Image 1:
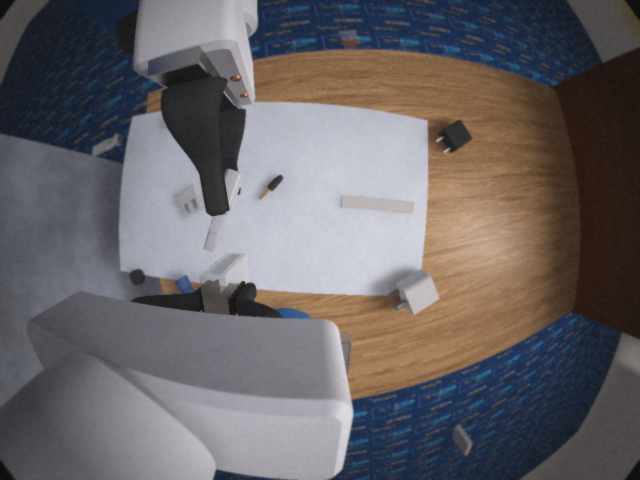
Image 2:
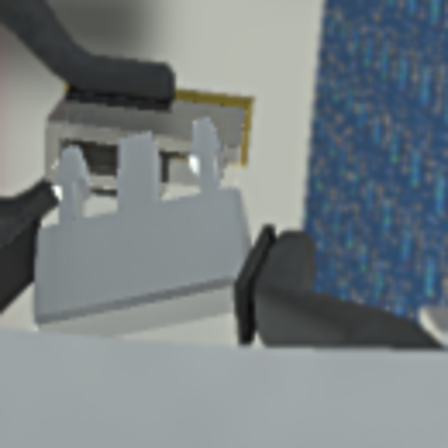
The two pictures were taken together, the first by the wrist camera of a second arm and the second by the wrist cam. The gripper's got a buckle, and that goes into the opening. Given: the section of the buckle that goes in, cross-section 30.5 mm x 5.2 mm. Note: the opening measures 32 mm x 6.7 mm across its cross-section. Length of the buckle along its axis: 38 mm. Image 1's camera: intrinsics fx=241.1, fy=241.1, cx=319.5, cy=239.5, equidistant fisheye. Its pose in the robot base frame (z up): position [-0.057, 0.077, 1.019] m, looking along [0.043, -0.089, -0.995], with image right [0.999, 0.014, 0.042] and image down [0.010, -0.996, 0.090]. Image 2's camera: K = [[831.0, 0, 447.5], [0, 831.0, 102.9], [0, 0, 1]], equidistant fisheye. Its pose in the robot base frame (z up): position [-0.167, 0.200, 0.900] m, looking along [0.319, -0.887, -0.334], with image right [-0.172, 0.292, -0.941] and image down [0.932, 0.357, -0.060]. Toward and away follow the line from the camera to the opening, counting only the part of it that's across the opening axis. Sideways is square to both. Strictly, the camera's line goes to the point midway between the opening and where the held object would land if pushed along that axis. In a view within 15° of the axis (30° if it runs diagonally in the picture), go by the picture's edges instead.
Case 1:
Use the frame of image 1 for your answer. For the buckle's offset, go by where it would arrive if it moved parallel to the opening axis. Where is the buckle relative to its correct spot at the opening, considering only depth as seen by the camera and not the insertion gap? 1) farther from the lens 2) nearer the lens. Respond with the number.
1

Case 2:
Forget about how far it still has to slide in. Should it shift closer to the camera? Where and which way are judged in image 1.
Yes

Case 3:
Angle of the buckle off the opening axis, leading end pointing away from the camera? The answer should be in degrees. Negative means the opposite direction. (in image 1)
-3.0

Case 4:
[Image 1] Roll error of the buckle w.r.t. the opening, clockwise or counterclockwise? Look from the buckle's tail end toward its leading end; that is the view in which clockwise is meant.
Counterclockwise

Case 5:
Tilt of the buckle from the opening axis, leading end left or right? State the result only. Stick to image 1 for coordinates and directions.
Left

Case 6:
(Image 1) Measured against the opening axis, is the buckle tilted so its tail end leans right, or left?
Right

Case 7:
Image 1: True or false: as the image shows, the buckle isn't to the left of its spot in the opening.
False

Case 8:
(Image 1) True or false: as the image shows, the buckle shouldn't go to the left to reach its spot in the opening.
True
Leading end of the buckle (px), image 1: (211, 246)
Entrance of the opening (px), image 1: (225, 262)
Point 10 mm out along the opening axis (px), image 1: (224, 243)
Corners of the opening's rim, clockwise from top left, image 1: (207, 273), (230, 254), (241, 254), (220, 274)
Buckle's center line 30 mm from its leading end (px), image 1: (229, 189)
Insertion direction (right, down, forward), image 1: [-0.02, 0.98, 0.22]
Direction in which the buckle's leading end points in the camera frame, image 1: [-0.32, 0.95, 0.01]
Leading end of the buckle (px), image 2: (138, 143)
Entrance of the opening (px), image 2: (139, 163)
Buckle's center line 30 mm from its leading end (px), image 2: (142, 277)
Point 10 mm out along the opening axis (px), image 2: (129, 187)
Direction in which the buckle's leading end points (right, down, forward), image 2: [-0.28, -0.63, 0.72]
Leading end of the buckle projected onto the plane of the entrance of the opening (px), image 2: (146, 126)
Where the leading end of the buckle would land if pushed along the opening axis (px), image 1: (212, 261)
